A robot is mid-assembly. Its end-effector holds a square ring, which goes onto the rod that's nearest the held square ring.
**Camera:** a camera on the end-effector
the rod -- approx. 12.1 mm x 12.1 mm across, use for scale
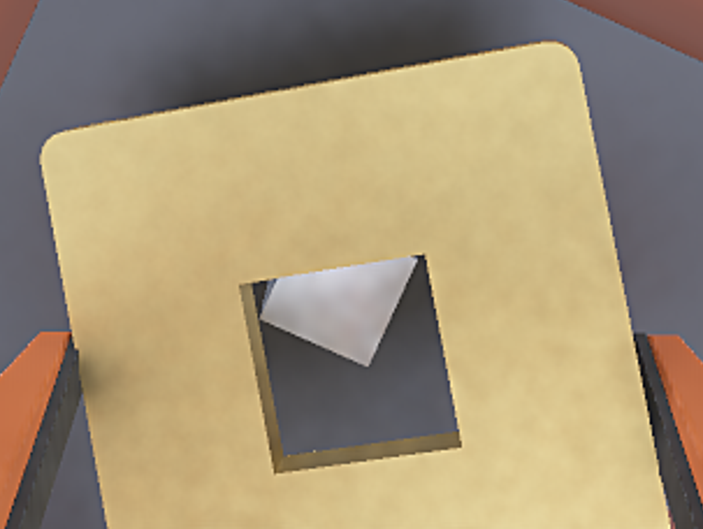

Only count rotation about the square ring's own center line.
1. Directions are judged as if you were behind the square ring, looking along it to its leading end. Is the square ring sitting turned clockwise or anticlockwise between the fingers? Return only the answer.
anticlockwise
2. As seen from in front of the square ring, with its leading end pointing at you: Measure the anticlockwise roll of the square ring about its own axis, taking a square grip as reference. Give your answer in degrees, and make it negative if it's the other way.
-11.3
